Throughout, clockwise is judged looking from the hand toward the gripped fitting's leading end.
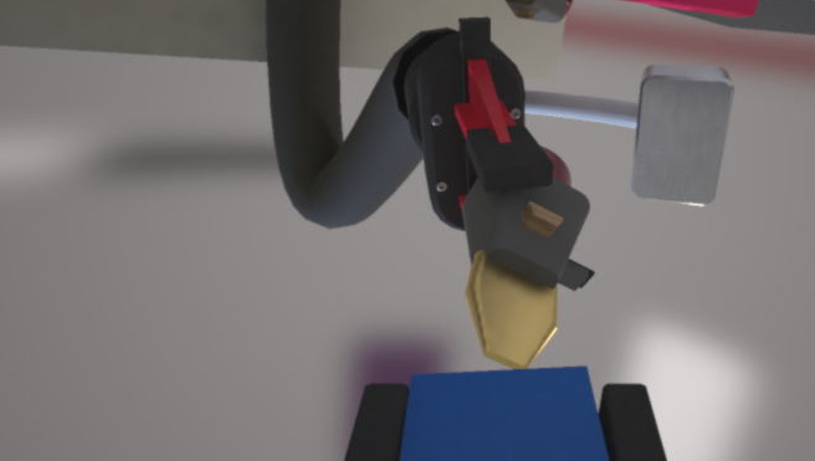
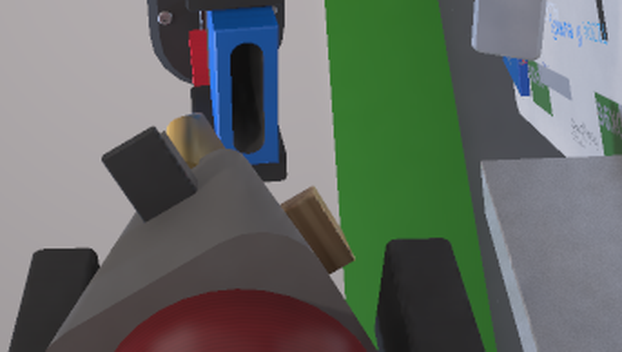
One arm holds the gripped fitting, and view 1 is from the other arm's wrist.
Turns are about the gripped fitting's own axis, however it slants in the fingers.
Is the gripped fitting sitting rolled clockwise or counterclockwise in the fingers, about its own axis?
Counterclockwise
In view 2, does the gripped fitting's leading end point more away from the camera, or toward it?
Away
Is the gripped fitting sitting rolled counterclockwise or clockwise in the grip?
Counterclockwise
